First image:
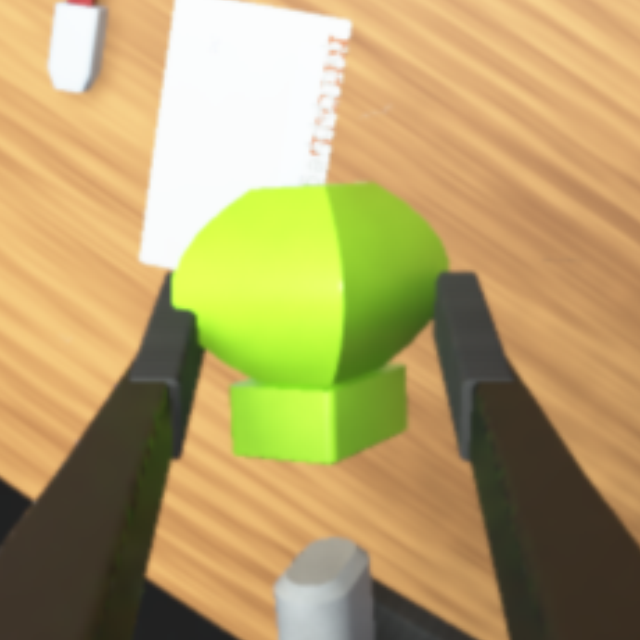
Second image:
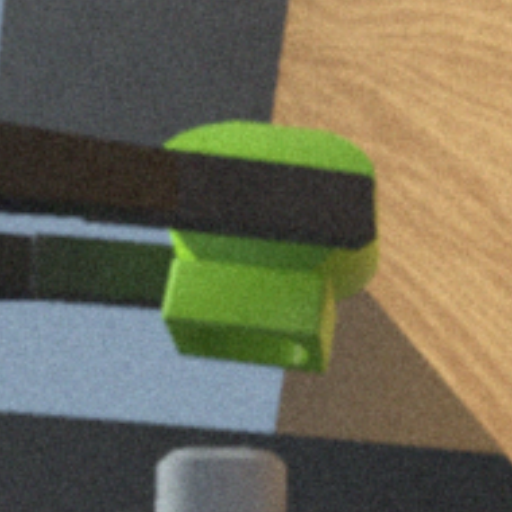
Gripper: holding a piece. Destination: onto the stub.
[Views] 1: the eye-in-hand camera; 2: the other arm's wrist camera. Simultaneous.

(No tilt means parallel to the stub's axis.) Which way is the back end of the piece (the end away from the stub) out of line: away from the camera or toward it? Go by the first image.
Away from the camera

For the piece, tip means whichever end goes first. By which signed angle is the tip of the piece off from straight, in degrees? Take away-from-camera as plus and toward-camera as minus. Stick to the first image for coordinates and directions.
-10.1°

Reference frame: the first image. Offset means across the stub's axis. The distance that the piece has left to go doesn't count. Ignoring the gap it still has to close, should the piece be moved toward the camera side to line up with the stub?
Yes

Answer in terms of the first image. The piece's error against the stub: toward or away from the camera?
Away

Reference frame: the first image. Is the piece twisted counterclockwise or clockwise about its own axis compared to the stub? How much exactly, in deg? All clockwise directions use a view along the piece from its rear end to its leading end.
clockwise, 8.1°

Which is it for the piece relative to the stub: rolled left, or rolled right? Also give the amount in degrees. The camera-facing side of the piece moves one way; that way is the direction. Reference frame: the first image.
left, 8.1°

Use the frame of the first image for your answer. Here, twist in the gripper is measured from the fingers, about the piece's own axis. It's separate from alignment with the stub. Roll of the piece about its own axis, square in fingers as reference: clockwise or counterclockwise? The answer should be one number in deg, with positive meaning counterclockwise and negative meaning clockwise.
-28.3

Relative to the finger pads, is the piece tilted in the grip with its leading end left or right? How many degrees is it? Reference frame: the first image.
right, 2.0°

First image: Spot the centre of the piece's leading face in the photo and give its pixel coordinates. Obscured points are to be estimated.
(323, 442)

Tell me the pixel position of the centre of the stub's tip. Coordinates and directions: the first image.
(321, 561)

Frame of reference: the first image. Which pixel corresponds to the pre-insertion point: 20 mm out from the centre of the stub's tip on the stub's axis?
(311, 420)

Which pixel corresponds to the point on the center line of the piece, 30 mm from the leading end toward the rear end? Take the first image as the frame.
(315, 210)

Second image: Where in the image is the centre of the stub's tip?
(221, 455)

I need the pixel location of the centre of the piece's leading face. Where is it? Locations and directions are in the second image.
(245, 346)

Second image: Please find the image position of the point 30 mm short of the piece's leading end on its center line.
(281, 162)

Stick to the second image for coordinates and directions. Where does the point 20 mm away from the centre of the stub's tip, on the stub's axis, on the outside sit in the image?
(223, 318)

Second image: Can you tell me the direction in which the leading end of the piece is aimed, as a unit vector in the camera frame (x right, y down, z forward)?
[-0.19, 0.96, -0.23]

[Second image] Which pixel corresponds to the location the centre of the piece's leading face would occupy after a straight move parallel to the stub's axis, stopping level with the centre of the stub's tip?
(245, 455)

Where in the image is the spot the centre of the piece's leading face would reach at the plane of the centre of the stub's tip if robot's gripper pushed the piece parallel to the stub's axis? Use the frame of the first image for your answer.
(330, 550)
